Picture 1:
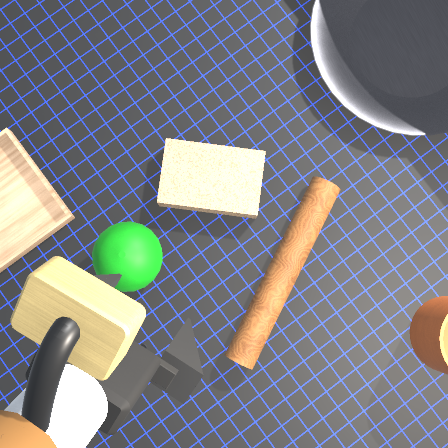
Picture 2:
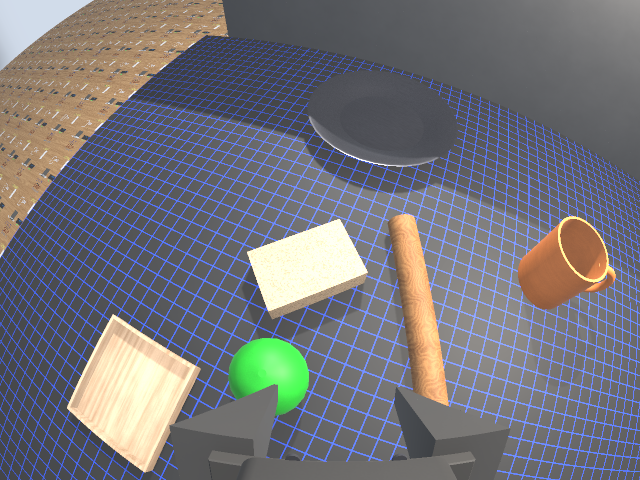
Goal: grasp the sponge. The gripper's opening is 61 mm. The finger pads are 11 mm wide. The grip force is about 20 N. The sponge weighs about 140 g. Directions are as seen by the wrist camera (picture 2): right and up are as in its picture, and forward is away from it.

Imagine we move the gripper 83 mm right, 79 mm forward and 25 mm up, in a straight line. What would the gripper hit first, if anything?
Nothing

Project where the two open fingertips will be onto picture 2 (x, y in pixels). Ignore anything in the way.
[402, 311] and [474, 310]

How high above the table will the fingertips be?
74 mm
